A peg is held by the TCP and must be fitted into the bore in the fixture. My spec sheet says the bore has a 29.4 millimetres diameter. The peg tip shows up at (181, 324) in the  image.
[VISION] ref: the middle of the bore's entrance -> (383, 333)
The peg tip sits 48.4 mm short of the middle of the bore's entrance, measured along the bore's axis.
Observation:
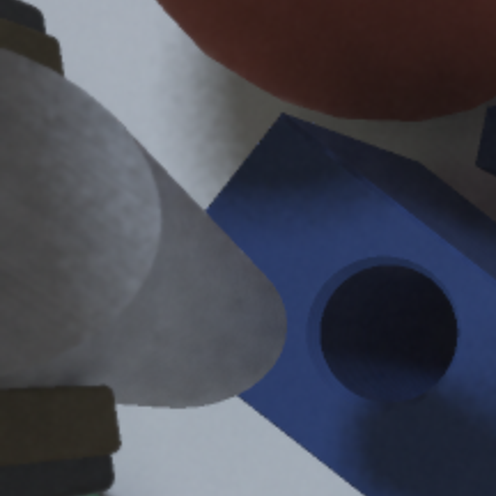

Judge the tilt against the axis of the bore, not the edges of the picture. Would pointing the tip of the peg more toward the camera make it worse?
No
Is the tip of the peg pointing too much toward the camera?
No
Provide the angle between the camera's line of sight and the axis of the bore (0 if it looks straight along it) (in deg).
33
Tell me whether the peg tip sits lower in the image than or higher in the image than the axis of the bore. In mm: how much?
0.1 mm lower
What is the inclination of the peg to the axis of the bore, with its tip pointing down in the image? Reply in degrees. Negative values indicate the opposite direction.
5
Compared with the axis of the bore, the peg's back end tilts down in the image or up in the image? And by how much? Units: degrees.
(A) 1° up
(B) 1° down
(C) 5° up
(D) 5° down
C
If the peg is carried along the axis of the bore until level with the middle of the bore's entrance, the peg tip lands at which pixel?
(384, 334)
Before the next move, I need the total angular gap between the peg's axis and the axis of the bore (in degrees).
32
